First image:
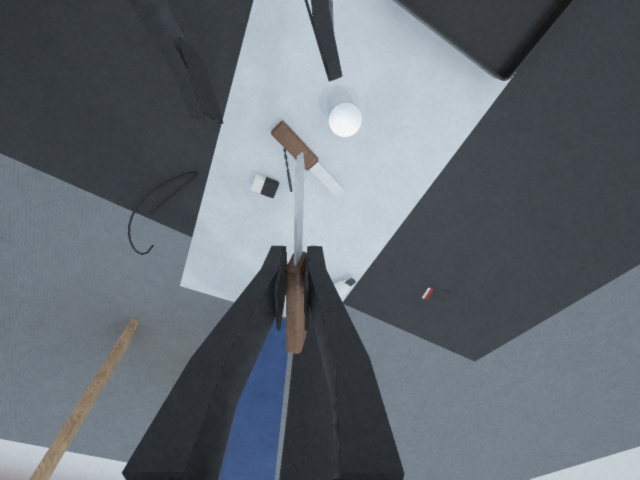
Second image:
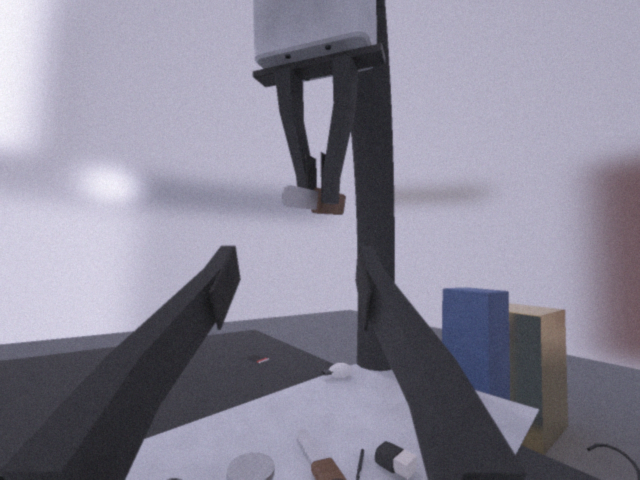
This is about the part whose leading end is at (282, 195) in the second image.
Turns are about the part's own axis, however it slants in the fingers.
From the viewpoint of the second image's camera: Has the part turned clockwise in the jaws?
Yes
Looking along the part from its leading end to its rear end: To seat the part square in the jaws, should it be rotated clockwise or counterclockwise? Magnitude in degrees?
Counterclockwise, 9 deg
